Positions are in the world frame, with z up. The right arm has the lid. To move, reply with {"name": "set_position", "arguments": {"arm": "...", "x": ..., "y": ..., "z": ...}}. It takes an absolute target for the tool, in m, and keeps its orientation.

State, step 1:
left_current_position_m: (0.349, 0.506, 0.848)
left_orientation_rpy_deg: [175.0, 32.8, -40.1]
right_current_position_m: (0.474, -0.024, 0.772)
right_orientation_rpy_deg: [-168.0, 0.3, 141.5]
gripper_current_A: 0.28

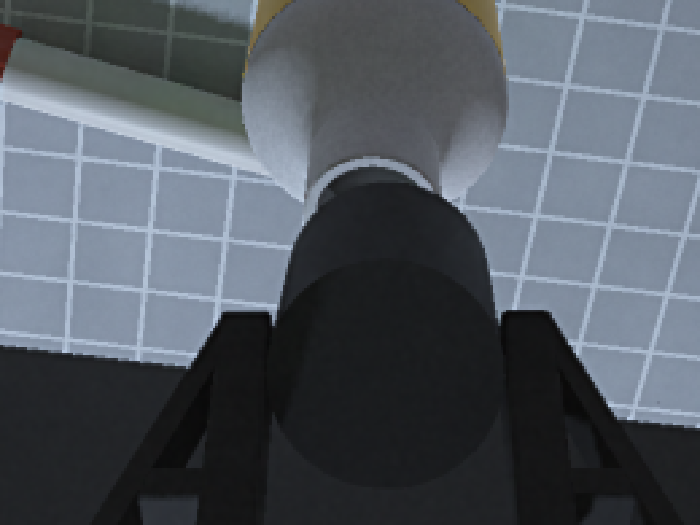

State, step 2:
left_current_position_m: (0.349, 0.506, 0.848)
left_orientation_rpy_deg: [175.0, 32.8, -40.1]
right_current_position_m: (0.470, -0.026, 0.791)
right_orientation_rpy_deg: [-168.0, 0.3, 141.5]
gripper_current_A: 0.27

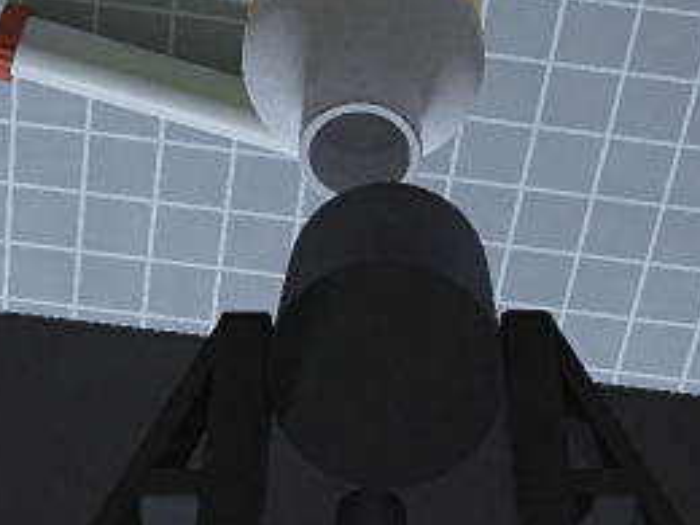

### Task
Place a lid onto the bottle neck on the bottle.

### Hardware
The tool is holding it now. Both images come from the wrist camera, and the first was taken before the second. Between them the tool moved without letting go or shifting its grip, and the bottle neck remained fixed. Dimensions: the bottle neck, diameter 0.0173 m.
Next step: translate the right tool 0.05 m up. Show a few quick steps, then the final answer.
Now at (0.470, -0.026, 0.791)
Move by (0.000, 0.000, 0.050)
x: 0.470 + 0.000 = 0.470
y: -0.026 + 0.000 = -0.026
z: 0.791 + 0.050 = 0.841
=> {"name": "set_position", "arguments": {"arm": "right", "x": 0.470, "y": -0.026, "z": 0.841}}
